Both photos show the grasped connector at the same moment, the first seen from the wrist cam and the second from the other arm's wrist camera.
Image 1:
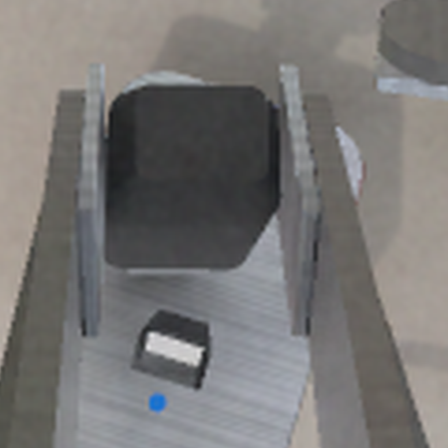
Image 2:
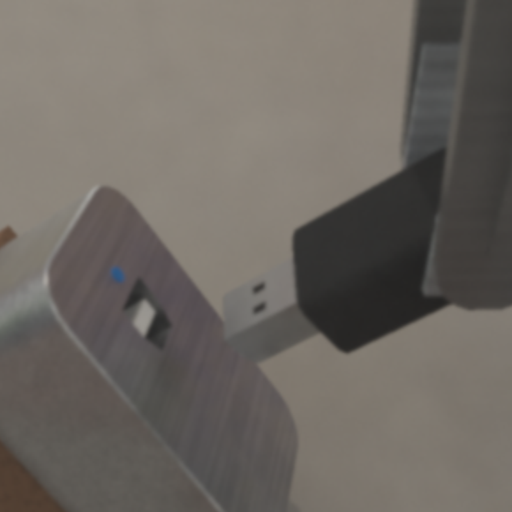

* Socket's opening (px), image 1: (174, 347)
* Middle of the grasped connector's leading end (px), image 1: (164, 243)
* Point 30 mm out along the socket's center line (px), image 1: (203, 297)
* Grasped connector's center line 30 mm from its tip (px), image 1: (191, 164)
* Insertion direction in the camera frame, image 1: [-0.07, 0.30, 0.95]
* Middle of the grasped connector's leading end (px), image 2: (239, 333)
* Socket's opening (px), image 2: (149, 315)
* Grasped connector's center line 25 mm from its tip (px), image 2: (410, 245)
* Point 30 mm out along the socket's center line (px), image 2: (355, 201)
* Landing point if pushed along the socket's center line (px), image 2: (202, 352)
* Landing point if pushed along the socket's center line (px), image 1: (160, 255)
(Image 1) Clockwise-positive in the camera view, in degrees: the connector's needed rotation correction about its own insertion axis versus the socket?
17°
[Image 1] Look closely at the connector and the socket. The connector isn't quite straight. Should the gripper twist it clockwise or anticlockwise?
clockwise
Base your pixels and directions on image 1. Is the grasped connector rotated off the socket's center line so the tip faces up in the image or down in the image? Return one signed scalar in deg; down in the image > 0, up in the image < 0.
0
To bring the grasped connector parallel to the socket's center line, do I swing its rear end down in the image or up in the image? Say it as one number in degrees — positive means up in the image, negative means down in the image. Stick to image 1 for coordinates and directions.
0
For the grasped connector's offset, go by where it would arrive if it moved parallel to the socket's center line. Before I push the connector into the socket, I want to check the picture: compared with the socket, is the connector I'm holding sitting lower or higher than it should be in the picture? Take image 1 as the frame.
higher
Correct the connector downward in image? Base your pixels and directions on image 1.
Yes
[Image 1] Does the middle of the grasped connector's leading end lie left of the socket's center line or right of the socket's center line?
Left
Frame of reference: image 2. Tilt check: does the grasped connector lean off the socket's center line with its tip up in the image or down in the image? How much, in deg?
0 deg
